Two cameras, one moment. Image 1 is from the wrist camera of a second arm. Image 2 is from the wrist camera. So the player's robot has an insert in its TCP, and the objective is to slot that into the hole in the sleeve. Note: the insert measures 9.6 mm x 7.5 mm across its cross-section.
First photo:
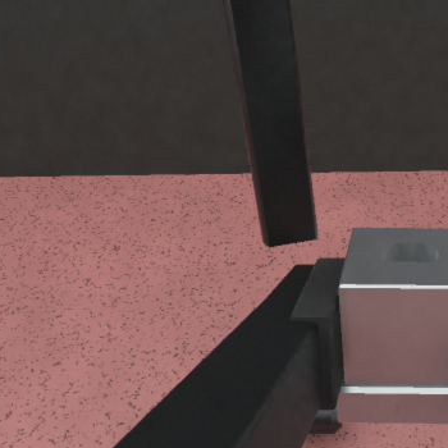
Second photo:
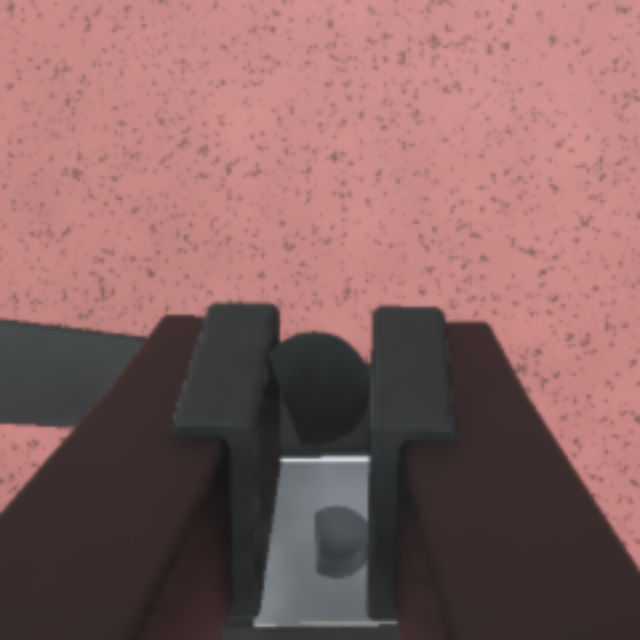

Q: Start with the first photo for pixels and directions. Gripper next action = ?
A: Swing the insert's rear end 2.1 degrees right, pivoting on its tip. Turn it 19.1 degrees clockwise, as seen from its rear end. Move the insert 20.6 mm right and 2.5 mm to the near side. Then guide it straight in.
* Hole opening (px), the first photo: (410, 254)
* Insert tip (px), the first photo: (290, 237)
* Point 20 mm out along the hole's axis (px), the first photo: (409, 143)
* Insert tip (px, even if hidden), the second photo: (333, 388)
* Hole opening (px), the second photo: (336, 542)
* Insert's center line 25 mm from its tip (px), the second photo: (328, 388)
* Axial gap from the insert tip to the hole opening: 3.2 mm
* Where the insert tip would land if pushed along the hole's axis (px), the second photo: (333, 387)
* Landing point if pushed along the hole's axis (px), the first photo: (292, 253)
